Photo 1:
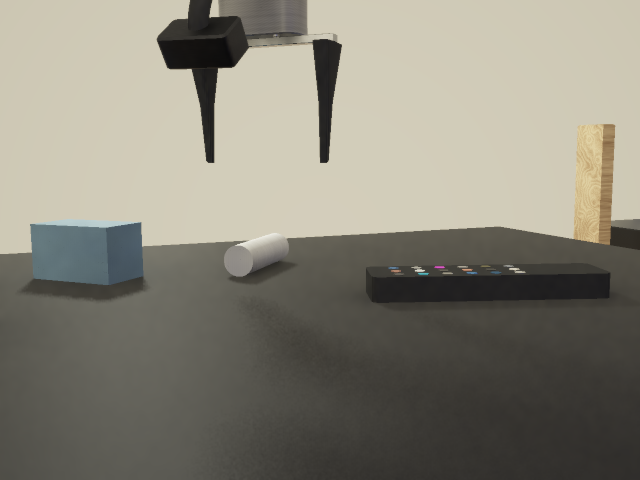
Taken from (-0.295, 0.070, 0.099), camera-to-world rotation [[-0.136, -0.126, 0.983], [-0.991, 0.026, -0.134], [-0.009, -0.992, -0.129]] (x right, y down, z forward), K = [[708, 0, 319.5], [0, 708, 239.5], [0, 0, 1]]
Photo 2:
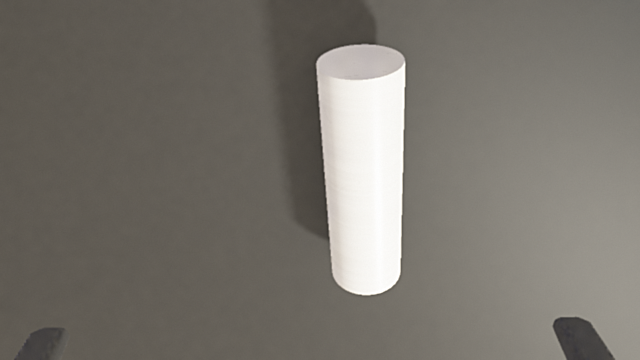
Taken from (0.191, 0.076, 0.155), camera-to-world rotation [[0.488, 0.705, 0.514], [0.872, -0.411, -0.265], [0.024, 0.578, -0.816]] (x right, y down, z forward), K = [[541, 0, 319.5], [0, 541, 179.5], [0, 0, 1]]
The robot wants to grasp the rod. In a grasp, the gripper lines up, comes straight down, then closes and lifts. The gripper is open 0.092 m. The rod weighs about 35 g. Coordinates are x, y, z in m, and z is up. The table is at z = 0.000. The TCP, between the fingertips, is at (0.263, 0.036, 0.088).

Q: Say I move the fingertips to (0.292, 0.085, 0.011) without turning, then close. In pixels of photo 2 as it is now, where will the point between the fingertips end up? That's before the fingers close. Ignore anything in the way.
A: (490, 128)

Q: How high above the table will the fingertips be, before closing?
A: 0.011 m

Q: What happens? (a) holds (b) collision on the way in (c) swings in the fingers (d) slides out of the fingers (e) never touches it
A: b

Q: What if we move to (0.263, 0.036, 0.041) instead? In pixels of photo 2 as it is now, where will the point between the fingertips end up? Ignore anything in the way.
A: (310, 185)

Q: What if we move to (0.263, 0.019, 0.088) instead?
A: (238, 357)

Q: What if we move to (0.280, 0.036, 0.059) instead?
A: (343, 272)
